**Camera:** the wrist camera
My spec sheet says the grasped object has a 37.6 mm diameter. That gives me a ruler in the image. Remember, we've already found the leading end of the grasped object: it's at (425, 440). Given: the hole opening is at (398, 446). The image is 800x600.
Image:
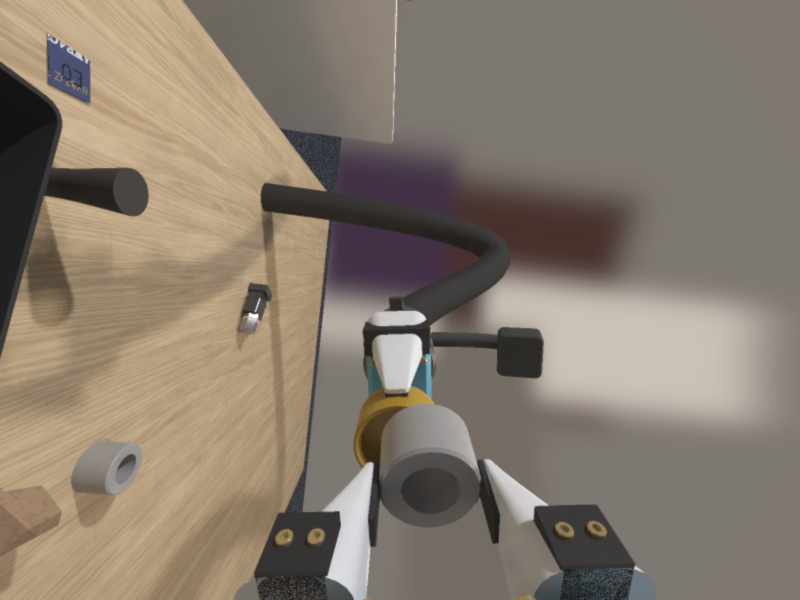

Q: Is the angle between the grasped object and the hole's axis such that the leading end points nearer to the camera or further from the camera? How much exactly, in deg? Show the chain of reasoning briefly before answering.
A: If it were straight, the grasped object would be seen about 36° from end-on
It's seen about 42° from end-on
Its back end leans 42 - 36 = 6° further from the camera, so its leading end points nearer to the camera
Answer: Nearer, 6 degrees
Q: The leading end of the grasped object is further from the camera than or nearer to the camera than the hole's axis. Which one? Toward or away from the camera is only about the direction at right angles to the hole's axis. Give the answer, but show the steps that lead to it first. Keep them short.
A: Leading end at (425, 440), hole at (398, 446)
Gap along the axis ≈ 18.9 mm
Pushed straight in, it lands at (422, 415)
Its miss has a component of 29.7 px nearer to the camera
Scale that way ≈ 1.81 px/mm
Offset = 29.7 / 1.81 = 16.4 mm
Answer: Nearer
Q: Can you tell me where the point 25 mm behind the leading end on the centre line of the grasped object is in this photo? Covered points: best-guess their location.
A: (430, 490)
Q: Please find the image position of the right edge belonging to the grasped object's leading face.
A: (468, 438)
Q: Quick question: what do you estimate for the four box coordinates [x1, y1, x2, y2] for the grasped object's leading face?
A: [381, 403, 468, 474]
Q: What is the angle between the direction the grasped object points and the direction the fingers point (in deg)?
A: 4 degrees
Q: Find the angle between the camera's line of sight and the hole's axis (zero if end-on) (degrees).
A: 37 degrees
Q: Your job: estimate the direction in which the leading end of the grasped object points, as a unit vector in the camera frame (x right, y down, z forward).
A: [-0.02, -0.32, 0.95]
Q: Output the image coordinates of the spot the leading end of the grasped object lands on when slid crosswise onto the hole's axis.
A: (397, 474)
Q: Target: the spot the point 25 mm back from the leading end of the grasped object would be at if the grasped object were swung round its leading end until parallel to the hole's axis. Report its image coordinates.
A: (429, 484)
